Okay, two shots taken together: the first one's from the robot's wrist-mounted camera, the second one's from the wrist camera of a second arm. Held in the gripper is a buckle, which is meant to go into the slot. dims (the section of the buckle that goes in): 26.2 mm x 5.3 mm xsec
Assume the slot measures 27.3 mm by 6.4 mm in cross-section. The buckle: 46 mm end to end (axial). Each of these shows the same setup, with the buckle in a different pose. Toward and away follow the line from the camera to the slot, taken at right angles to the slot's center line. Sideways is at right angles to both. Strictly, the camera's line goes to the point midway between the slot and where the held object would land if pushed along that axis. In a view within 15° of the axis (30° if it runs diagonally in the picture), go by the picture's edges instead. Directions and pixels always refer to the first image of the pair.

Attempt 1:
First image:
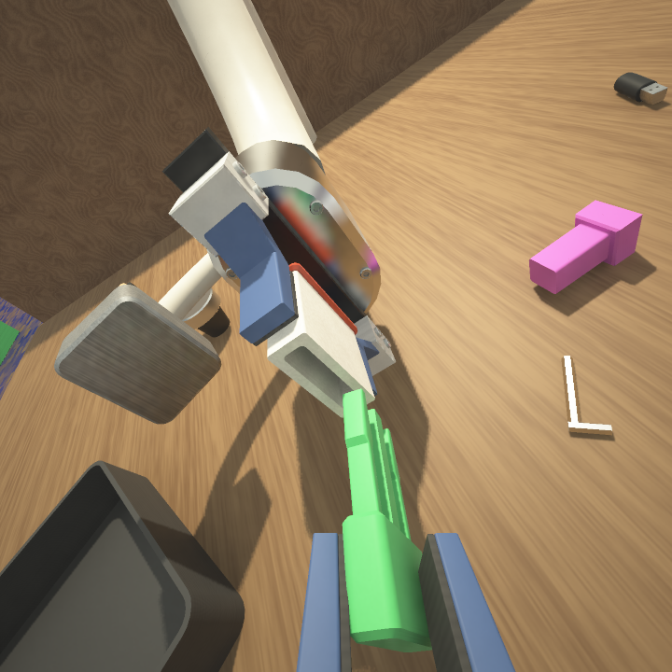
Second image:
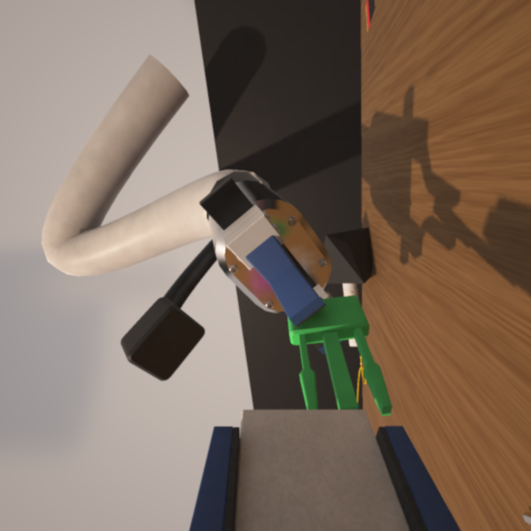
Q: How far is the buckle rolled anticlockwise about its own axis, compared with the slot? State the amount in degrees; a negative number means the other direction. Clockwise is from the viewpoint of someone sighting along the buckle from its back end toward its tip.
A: -10.4
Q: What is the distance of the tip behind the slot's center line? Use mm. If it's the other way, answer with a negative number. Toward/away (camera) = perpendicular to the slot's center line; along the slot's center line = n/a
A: 12.1
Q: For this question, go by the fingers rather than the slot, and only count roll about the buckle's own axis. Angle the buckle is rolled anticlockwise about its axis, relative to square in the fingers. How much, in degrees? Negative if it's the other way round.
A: 26.0
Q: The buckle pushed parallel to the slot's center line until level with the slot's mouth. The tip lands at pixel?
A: [364, 401]

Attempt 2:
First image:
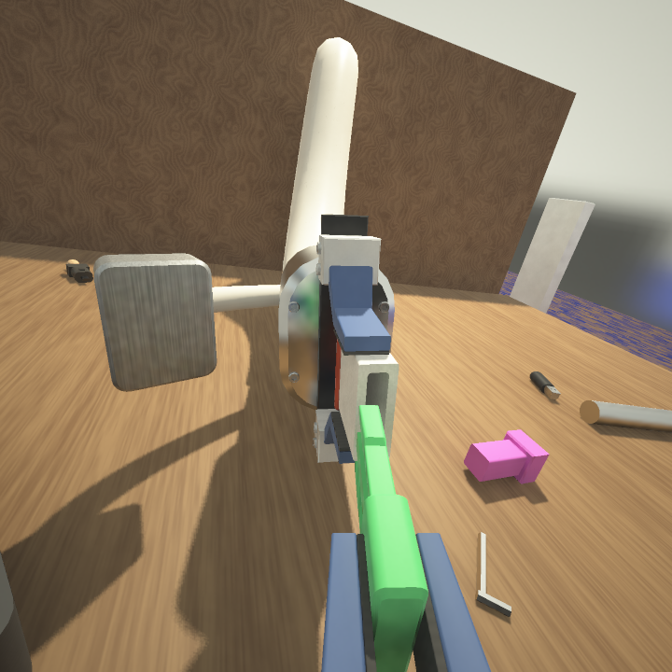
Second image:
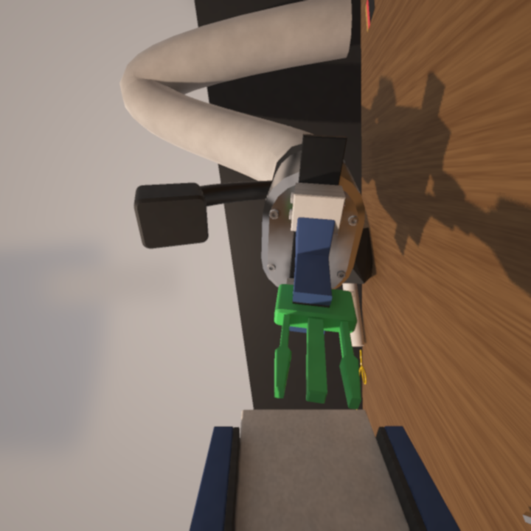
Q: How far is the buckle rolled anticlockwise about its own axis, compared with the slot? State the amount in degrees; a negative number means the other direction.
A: 1.0
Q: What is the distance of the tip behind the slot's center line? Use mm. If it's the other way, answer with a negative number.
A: 2.6
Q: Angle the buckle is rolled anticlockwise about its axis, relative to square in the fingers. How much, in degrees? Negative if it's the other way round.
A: 0.0
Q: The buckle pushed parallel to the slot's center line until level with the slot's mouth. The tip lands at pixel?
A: [362, 427]

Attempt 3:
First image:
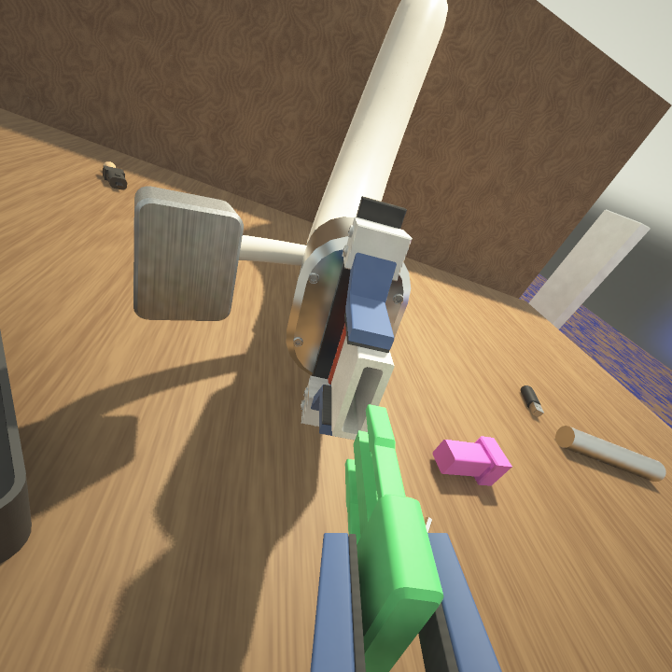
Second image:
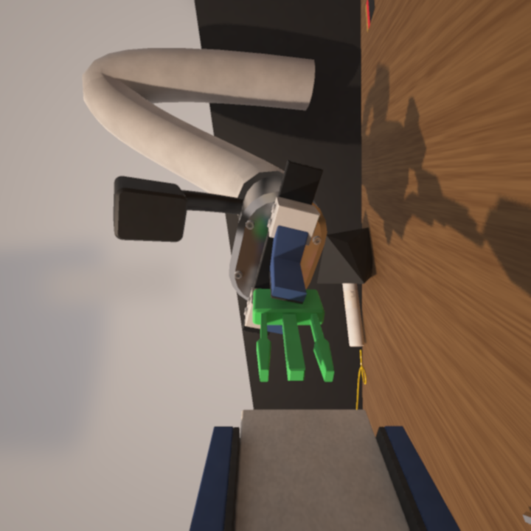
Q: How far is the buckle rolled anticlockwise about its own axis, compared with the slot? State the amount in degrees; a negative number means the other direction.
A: 0.0
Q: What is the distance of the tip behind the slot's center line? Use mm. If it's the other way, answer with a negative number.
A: 0.1
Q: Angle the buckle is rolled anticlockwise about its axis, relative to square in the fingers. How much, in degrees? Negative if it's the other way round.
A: -13.1
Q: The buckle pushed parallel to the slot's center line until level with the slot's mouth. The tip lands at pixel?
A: [360, 402]

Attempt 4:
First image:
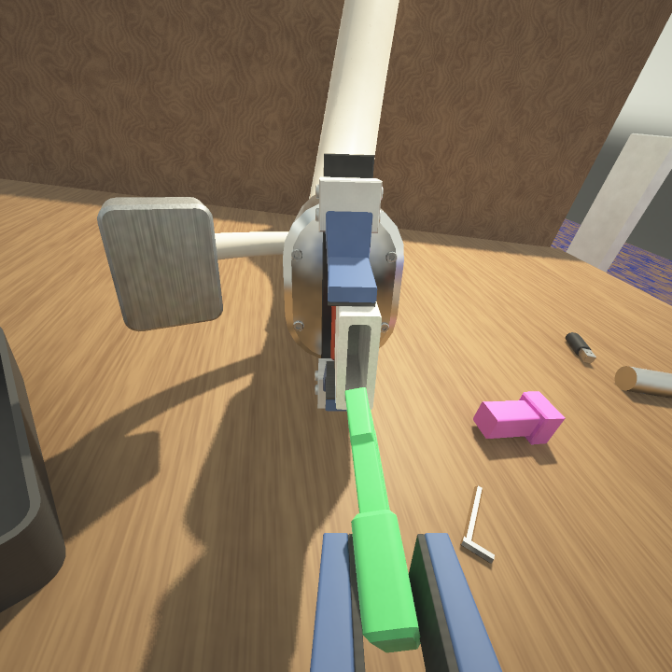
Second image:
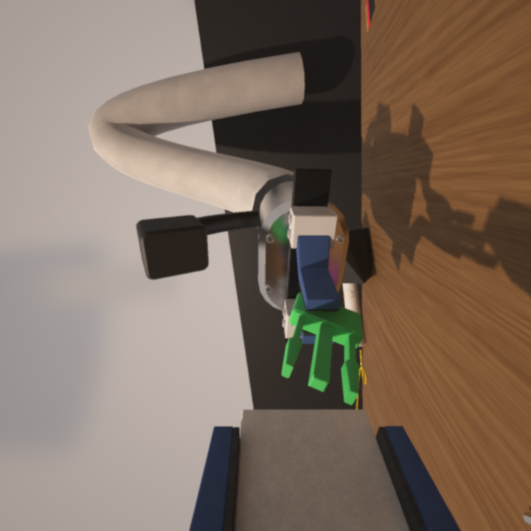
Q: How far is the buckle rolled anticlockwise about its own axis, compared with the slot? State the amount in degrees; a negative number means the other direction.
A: 13.5
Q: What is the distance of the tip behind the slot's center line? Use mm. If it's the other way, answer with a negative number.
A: 6.9
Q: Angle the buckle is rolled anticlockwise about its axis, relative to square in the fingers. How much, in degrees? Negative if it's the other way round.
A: 13.0
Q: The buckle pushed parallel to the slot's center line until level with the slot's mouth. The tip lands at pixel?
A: [357, 385]

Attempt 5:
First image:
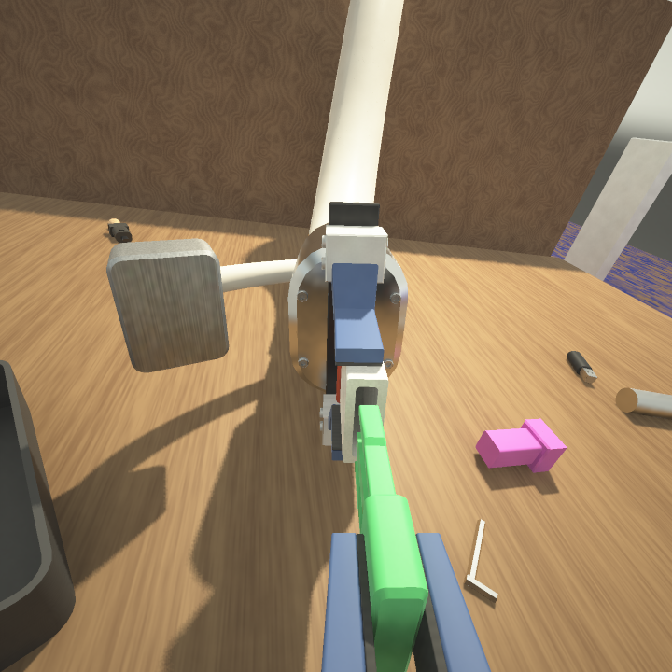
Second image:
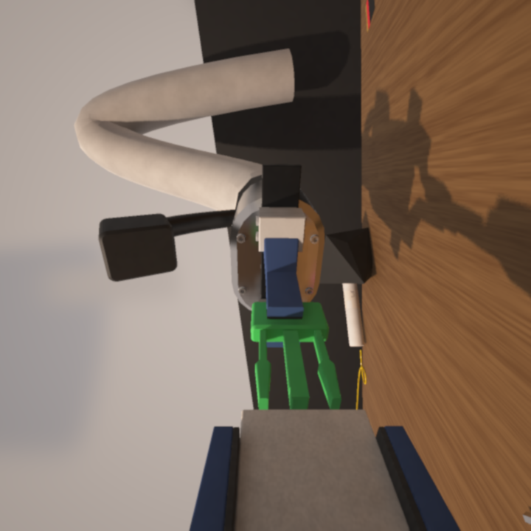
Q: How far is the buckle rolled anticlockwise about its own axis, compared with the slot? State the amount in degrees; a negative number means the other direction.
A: 0.0
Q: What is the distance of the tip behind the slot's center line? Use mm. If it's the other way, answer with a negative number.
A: 0.0
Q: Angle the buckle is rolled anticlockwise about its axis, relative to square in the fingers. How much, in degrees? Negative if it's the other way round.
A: 0.0
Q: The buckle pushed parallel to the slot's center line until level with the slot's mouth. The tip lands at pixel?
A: [364, 424]

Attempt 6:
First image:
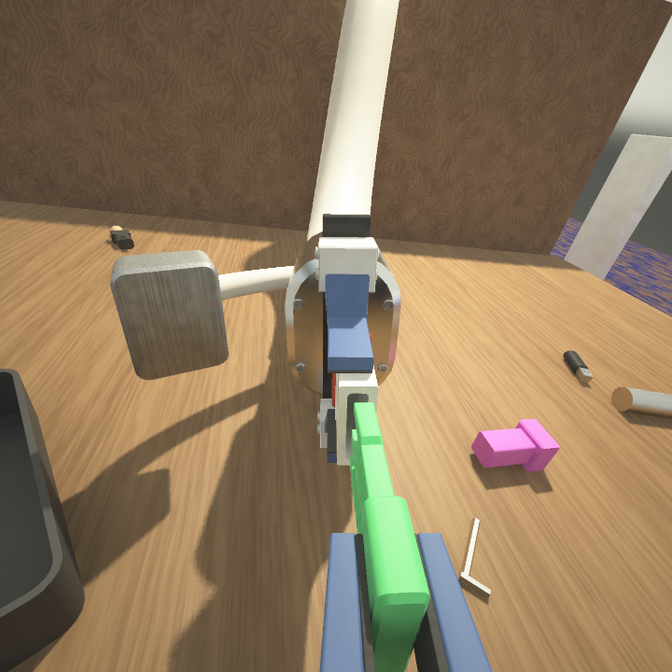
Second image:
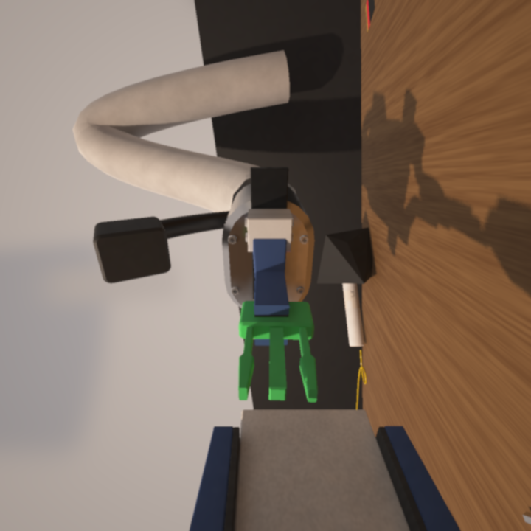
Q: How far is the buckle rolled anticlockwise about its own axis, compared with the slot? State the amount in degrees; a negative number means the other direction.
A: -0.8
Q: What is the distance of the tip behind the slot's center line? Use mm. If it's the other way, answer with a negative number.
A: -6.1
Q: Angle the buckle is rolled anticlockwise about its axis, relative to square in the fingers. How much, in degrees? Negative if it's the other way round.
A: 0.0
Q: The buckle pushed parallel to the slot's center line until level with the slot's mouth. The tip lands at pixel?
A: [358, 413]
